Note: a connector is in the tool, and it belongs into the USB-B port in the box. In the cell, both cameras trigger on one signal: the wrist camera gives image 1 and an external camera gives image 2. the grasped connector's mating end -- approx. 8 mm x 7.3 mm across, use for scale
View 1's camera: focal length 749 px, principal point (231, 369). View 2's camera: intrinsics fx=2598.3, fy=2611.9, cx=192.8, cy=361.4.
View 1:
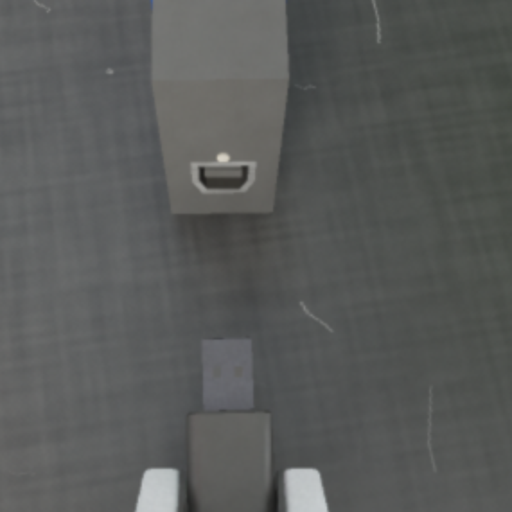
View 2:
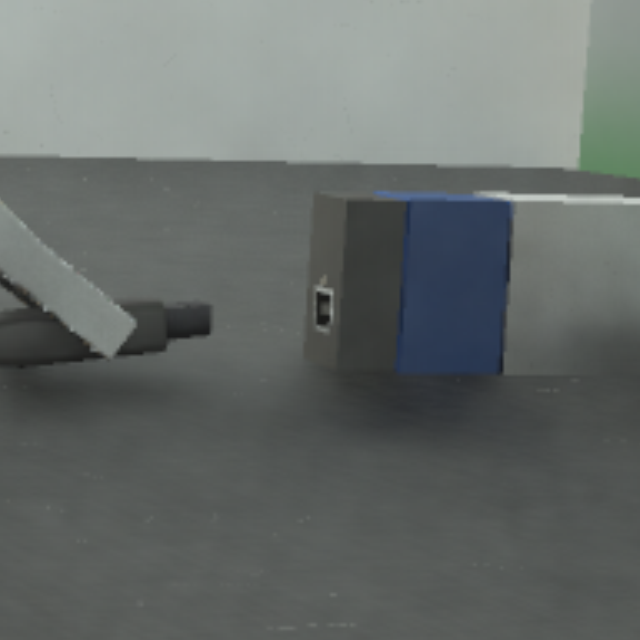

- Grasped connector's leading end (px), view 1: (226, 342)
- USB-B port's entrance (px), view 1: (223, 177)
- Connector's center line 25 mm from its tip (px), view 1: (231, 494)
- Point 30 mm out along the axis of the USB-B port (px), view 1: (226, 341)
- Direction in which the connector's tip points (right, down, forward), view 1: [-0.03, -0.99, 0.17]
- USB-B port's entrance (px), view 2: (323, 309)
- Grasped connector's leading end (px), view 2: (205, 317)
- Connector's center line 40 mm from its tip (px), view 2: (40, 335)
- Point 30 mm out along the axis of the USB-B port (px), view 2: (203, 308)
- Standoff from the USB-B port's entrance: 29.4 mm
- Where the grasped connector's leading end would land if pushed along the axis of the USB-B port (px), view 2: (322, 319)
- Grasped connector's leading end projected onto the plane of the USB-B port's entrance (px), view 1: (223, 184)
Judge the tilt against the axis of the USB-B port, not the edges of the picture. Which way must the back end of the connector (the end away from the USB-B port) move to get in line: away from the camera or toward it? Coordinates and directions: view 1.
Toward it
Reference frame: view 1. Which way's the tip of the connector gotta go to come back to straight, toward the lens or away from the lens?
Away
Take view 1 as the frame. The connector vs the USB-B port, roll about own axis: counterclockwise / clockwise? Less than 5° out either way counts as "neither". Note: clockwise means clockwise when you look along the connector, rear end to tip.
neither
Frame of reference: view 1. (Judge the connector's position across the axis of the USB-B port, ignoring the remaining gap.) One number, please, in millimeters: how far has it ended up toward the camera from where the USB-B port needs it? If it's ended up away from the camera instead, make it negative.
-2.2 mm
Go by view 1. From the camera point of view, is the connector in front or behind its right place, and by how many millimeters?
Behind, 2.2 mm
